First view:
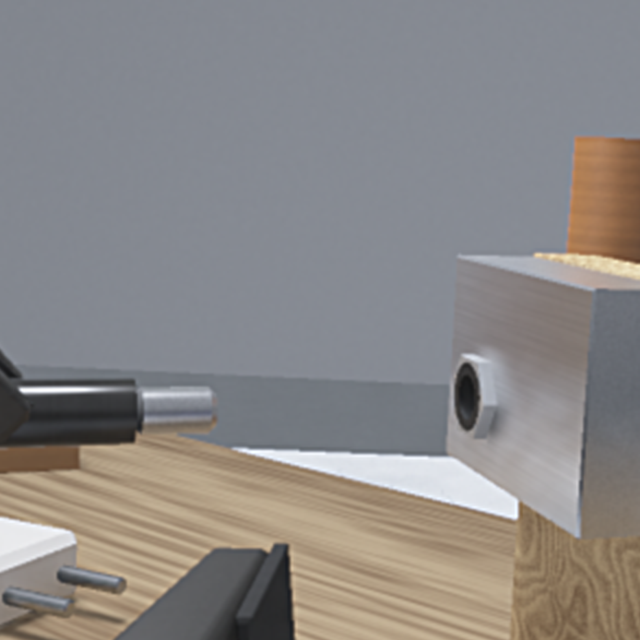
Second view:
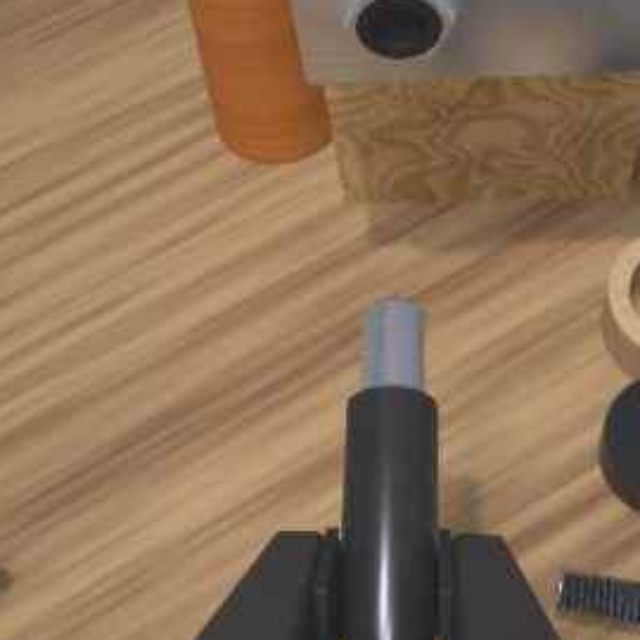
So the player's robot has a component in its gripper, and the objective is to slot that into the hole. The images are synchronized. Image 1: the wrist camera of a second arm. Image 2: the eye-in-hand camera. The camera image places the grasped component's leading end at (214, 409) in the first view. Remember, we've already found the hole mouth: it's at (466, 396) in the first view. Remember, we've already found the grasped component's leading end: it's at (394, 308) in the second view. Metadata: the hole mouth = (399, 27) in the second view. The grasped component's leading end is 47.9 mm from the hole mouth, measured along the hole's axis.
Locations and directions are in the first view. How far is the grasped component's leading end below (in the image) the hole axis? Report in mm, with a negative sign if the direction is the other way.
1.6

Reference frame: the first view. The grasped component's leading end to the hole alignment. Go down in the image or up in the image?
up

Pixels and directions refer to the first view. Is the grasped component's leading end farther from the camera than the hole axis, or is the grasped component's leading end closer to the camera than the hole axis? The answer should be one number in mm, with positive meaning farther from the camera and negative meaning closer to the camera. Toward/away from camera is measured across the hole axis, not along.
0.3

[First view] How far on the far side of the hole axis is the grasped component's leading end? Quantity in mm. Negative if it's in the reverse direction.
0.3

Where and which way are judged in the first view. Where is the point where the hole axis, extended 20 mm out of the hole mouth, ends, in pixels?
(366, 398)

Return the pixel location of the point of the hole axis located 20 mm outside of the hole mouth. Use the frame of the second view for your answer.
(396, 132)

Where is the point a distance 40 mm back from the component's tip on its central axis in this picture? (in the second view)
(387, 616)

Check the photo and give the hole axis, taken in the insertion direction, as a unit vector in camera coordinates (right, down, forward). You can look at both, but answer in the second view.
[0.04, -0.88, 0.47]

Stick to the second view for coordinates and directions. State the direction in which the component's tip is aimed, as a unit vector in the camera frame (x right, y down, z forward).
[0.04, -0.88, 0.47]

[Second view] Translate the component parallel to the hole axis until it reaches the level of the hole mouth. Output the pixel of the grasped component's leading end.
(400, 35)

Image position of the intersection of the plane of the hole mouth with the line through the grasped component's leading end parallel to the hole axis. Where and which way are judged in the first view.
(466, 404)
